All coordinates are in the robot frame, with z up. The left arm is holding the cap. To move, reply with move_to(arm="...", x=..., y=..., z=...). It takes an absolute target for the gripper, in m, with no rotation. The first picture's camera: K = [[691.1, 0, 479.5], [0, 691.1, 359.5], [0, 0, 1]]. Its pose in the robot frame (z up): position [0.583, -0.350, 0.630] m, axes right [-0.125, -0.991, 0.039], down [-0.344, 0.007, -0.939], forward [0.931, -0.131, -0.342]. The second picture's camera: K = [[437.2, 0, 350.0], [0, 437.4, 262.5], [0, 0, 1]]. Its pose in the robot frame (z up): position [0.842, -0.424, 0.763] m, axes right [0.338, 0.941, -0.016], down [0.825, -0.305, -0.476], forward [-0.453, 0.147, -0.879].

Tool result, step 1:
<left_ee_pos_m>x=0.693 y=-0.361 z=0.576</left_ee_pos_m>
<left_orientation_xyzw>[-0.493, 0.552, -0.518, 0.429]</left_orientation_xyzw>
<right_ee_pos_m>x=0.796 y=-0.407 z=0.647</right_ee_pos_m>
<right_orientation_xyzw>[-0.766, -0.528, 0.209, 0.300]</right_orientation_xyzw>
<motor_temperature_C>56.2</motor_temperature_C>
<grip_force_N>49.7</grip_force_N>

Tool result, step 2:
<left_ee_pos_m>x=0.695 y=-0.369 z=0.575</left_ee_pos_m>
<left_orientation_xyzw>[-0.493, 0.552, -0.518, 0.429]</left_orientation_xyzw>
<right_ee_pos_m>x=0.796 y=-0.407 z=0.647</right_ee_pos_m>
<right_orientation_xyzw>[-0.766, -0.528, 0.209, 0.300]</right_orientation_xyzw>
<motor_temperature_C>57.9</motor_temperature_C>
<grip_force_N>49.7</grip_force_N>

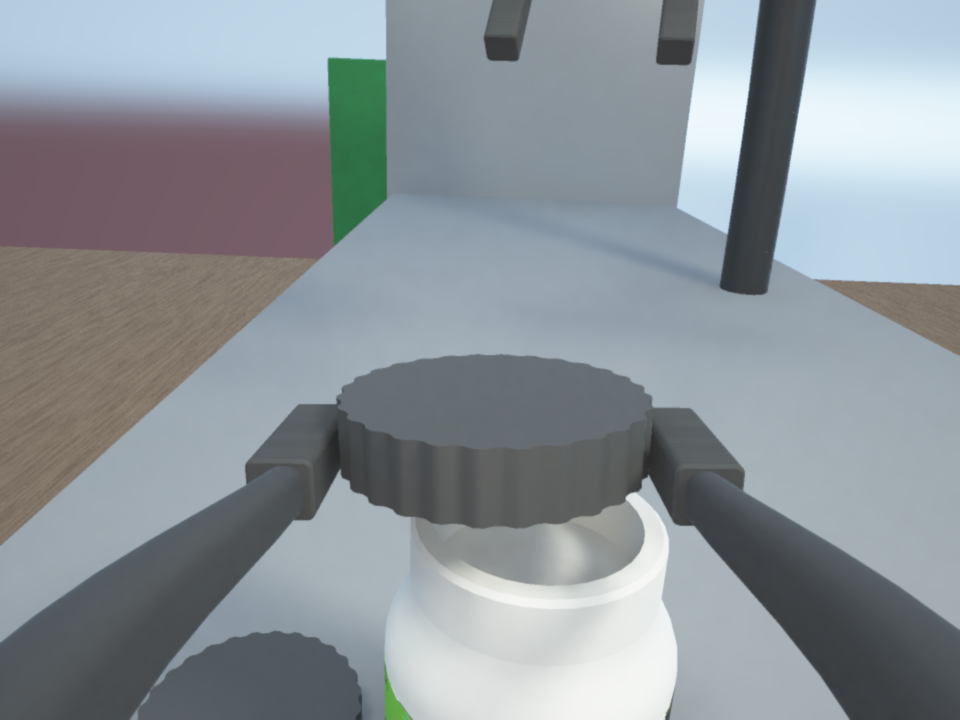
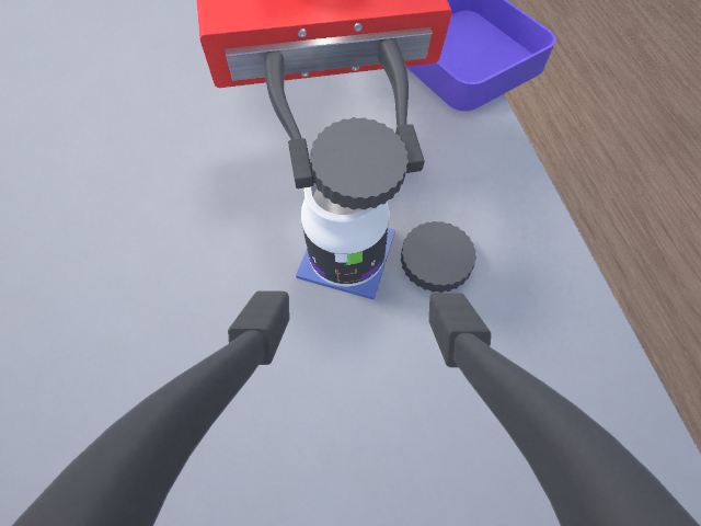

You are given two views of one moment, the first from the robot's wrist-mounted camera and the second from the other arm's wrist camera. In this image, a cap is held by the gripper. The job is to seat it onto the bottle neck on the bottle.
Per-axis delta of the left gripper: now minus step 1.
x=0.002 y=-0.008 z=-0.001
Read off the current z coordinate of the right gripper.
0.647 m
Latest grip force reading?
49.7 N
